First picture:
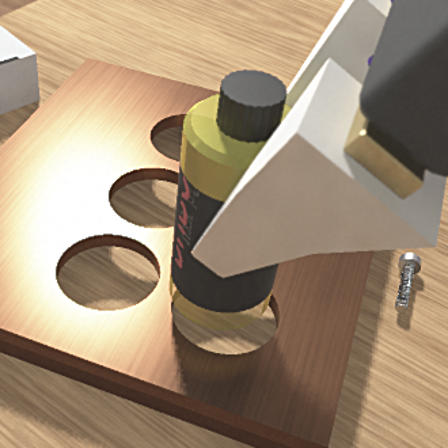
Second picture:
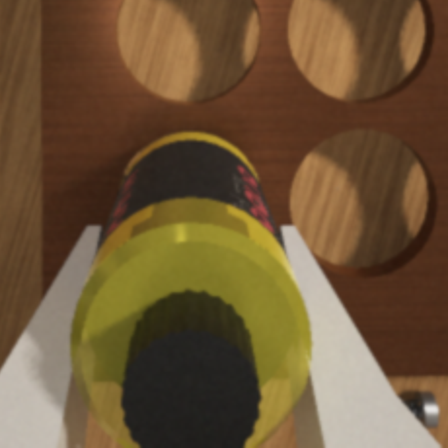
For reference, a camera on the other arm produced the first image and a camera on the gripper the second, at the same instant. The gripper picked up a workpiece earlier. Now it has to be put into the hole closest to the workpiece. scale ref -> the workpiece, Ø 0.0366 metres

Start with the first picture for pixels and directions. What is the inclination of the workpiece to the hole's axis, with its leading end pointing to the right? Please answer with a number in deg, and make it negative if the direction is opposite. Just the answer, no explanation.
-0.2
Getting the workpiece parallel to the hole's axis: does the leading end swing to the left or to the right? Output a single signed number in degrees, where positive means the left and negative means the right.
-0.2
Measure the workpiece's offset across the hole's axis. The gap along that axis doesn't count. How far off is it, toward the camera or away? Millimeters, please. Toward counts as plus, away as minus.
-0.8 mm
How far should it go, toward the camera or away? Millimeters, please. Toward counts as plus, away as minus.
+0.8 mm
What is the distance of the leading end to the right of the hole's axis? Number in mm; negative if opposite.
-3.4
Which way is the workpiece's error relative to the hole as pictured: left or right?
Left
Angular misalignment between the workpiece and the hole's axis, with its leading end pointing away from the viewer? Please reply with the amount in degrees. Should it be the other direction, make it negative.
+0.8
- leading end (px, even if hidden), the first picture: (218, 292)
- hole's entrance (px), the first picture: (225, 309)
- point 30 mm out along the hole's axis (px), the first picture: (235, 252)
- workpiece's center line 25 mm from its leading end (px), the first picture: (227, 244)
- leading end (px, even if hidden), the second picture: (190, 201)
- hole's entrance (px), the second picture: (190, 205)
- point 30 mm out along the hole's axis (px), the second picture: (191, 245)
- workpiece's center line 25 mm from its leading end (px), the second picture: (190, 234)
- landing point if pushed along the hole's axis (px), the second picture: (190, 192)
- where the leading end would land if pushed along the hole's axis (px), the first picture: (216, 305)
